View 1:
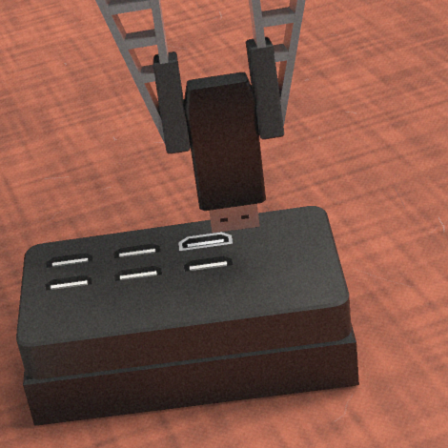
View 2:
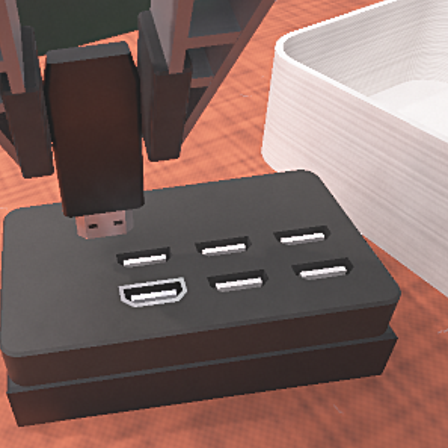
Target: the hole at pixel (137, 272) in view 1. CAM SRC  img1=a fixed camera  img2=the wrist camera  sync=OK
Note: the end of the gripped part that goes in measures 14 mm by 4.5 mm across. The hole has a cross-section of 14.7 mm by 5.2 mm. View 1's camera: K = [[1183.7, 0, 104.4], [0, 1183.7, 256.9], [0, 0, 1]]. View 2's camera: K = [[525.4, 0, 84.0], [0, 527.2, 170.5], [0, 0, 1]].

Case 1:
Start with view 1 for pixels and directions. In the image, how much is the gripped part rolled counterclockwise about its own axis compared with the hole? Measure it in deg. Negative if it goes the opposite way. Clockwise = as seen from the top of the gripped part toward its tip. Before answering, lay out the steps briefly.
Across its tip, its midline runs from [211, 229] to [259, 222]
Matched to the hole, that would run from [211, 229] to [259, 222]
So it's rolled about 0°
Final answer: 0
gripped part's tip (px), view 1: [235, 226]
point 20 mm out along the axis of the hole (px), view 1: [127, 218]
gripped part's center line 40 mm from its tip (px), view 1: [220, 107]
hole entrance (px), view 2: [224, 246]
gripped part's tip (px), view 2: [105, 230]
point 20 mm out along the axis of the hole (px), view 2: [229, 188]
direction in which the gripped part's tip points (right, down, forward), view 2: [0.10, 0.79, 0.61]
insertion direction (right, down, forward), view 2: [0.10, 0.79, 0.61]
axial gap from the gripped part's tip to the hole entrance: 11.9 mm
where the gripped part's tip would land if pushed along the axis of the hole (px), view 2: [108, 263]
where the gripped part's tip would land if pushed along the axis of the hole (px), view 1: [239, 258]
